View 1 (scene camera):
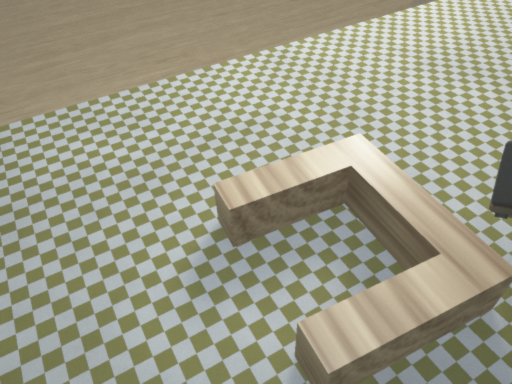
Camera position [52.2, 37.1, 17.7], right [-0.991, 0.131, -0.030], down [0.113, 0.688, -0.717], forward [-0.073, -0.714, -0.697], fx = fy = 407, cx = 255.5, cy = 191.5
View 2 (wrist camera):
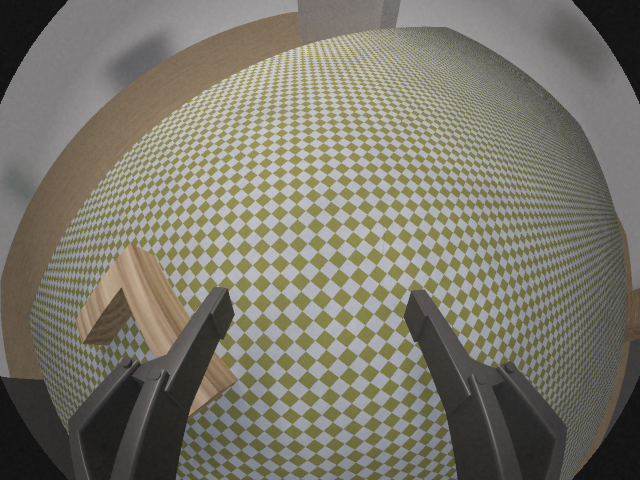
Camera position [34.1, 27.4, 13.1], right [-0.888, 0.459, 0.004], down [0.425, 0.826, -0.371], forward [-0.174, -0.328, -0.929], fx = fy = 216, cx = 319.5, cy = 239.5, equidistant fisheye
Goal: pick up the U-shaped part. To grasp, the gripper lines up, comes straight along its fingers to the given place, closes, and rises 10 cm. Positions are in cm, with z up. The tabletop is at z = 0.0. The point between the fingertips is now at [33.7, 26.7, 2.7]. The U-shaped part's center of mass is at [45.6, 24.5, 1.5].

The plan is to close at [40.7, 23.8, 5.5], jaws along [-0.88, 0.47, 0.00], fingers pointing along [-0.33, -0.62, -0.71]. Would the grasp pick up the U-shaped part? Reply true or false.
false
